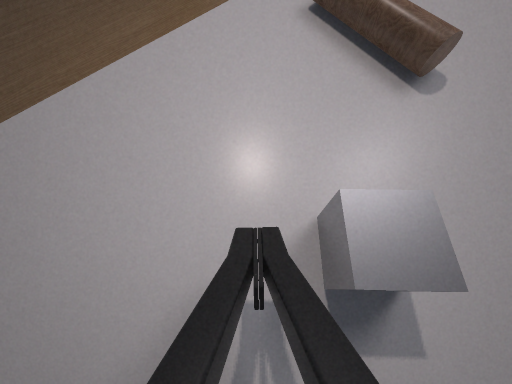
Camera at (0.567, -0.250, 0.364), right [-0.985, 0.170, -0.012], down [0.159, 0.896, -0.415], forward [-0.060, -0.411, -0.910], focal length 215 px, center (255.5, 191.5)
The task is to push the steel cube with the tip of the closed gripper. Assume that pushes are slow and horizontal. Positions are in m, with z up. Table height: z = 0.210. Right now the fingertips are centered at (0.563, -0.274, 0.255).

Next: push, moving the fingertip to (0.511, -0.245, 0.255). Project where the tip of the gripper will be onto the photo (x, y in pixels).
(378, 280)

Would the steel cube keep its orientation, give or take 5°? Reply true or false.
false

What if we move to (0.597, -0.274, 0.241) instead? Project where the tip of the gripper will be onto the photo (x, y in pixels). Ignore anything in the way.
(197, 254)

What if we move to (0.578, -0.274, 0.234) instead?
(232, 249)
